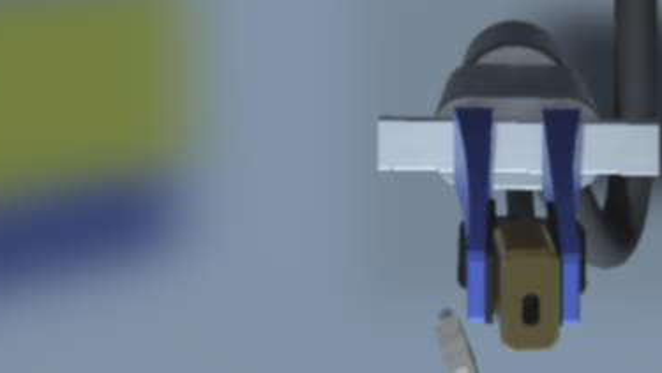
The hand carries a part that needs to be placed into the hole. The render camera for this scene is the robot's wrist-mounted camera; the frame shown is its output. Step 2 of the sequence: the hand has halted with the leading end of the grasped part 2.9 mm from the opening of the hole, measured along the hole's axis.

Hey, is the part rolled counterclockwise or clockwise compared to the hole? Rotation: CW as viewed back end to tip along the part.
Counterclockwise
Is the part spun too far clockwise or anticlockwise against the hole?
anticlockwise
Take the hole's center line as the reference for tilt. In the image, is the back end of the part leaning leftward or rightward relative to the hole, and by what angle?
Rightward, 6°
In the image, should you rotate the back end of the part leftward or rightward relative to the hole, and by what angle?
Leftward, 6°
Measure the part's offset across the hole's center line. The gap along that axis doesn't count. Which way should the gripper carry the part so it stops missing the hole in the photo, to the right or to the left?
It should carry it to the right.
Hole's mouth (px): (531, 309)
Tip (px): (448, 322)
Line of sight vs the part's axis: 31 degrees
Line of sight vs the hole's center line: 30 degrees
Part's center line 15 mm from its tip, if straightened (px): (452, 362)
